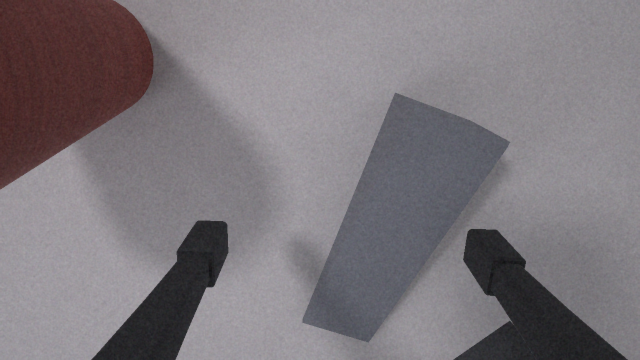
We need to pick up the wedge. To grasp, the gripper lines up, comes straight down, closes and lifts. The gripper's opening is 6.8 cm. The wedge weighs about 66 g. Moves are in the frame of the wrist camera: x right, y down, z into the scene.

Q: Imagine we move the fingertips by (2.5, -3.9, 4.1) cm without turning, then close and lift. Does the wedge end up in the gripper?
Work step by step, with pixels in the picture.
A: Open fingertips: (317, 120) and (493, 126)
Their height above the table: 0.7 cm
Way in: clear.
The fingers overlap it by 3.0 cm from their tips.
Width at the pads: 3.4 cm
Once gripped, the pads press on it about 5° from head-on.
Weight: about 66 g
Center of mass: (399, 206), 3.5 cm horizontally from the middle of where it's gripped
The pads can hold that.
Answer: Yes

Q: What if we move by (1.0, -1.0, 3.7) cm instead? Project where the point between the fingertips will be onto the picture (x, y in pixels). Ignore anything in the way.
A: (368, 201)

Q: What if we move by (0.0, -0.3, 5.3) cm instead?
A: (338, 214)

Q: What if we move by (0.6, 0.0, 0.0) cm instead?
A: (367, 241)

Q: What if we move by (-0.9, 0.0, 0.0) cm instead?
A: (316, 241)
